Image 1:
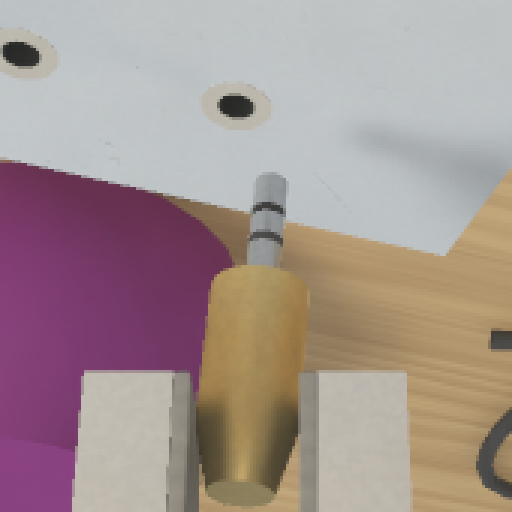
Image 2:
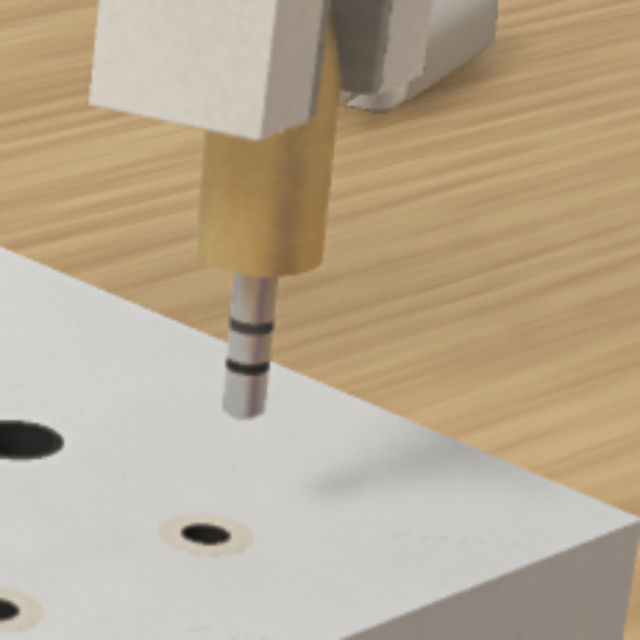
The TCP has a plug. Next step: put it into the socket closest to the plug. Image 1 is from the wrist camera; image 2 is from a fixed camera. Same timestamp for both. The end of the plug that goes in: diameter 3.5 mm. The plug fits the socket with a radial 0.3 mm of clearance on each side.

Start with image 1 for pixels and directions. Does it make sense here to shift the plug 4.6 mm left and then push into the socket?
Yes. It's already straight, so go ahead.
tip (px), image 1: (271,178)
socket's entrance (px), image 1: (236,106)
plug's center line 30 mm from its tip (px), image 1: (246,435)
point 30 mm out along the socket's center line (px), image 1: (209,347)
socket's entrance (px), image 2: (205,534)
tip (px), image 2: (243,414)
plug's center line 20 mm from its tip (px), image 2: (265,182)
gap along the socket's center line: 9.3 mm
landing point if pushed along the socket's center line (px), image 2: (233,516)
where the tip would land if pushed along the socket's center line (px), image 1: (278,109)
